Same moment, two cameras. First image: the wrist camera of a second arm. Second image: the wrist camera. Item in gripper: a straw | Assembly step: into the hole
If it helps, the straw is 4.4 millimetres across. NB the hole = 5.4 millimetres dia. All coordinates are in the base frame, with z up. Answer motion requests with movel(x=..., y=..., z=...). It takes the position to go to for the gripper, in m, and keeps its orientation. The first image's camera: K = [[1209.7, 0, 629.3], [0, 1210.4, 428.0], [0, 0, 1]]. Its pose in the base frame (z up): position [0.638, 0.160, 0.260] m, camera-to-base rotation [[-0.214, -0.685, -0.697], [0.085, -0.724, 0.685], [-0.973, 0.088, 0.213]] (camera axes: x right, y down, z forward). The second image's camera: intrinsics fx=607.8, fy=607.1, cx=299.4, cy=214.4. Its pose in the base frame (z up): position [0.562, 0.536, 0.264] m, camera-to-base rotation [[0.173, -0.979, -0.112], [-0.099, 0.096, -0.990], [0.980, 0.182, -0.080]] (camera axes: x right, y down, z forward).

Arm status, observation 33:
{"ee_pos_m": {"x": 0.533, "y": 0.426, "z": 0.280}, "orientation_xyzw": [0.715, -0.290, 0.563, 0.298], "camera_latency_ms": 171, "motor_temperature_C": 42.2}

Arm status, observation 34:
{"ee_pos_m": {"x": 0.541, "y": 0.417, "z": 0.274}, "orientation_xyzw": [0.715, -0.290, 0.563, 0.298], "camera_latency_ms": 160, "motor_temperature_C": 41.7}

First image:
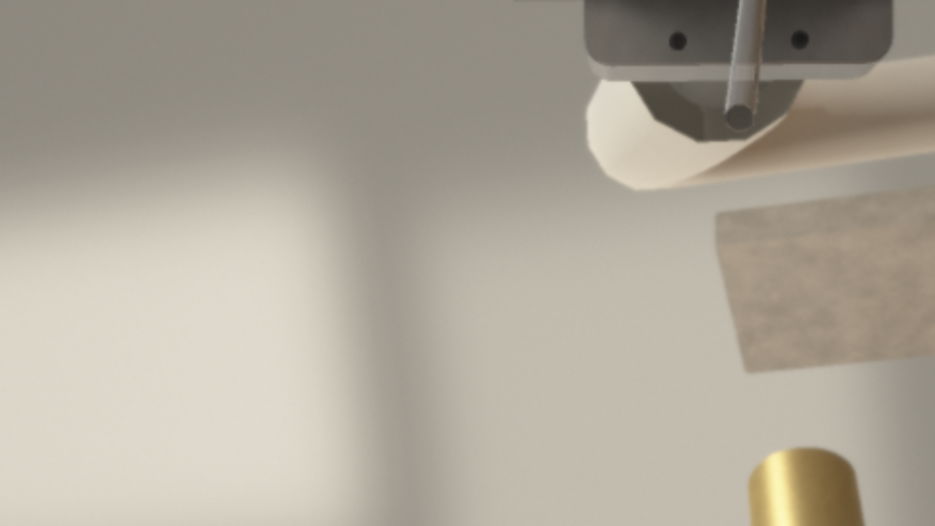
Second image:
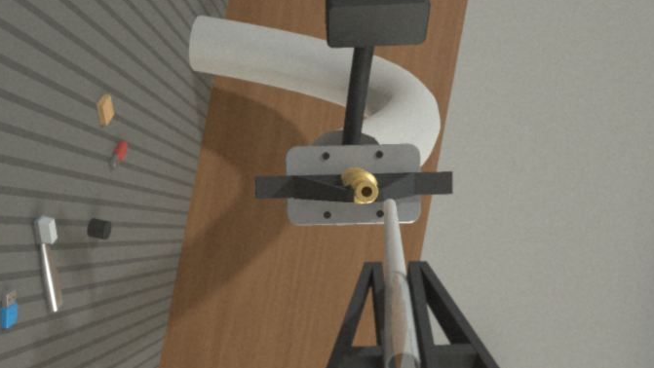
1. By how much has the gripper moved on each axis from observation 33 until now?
{"x": 0.008, "y": -0.009, "z": -0.006}
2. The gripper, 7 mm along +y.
movel(x=0.541, y=0.424, z=0.274)
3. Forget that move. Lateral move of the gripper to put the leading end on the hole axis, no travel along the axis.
movel(x=0.540, y=0.417, z=0.272)
